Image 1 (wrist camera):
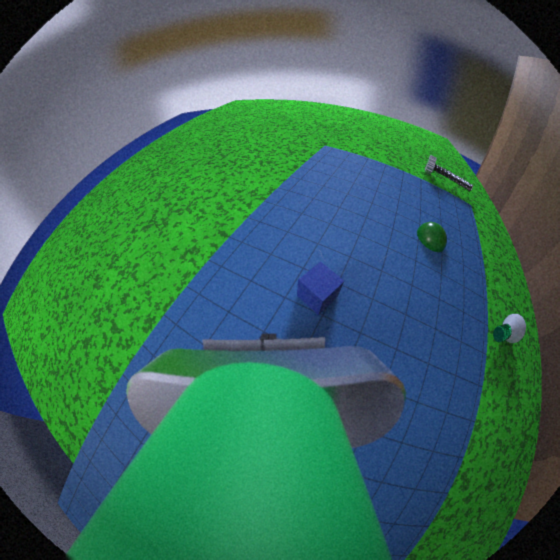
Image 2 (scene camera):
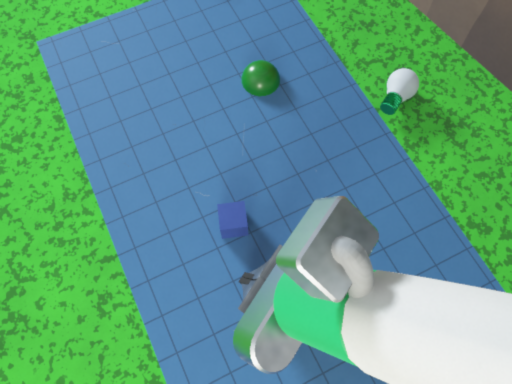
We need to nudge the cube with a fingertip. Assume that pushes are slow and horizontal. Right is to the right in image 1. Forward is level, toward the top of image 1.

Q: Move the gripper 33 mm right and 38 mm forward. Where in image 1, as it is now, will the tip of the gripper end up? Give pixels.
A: (313, 297)

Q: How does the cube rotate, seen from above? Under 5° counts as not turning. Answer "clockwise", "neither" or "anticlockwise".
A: neither

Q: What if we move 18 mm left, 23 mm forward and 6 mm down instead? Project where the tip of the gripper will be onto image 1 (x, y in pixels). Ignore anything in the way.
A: (247, 317)
